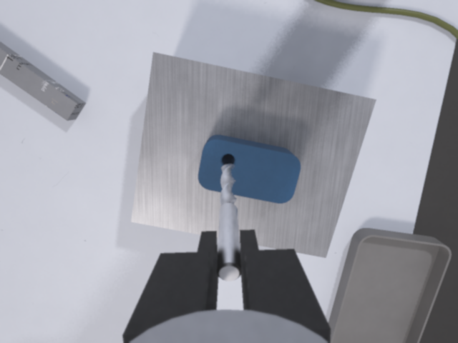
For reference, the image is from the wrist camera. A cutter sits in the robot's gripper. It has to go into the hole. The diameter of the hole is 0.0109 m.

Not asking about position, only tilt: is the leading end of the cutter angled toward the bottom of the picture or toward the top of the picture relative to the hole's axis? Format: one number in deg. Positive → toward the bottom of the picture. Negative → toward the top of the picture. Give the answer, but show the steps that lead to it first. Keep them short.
Leading end at [228, 167]
50 mm back along its center line: [228, 200]
If it were straight, that would be at [227, 186]
The difference has a component of 13.5 px toward the bottom of the picture
At about 1.61 px/mm, that's 13.5 / 1.61 = 8.4 mm
Its tail end leans asin(8.4 / 50) = 10° that way, so its leading end points toward the top of the picture
So: -10
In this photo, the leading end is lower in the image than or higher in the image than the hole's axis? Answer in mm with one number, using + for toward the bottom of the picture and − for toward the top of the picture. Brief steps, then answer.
Leading end at [228, 167], hole at [228, 160]
Gap along the axis ≈ 22.4 mm
Pushed straight in, it lands at [228, 160]
Its miss has a component of 0.2 px toward the bottom of the picture
Scale that way ≈ 1.19 px/mm
Offset = 0.2 / 1.19 = 0.2 mm
So: 0.2
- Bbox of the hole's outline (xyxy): [221, 153, 234, 166]
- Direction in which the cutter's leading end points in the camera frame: [-0.01, -0.41, 0.91]
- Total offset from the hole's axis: 0.2 mm
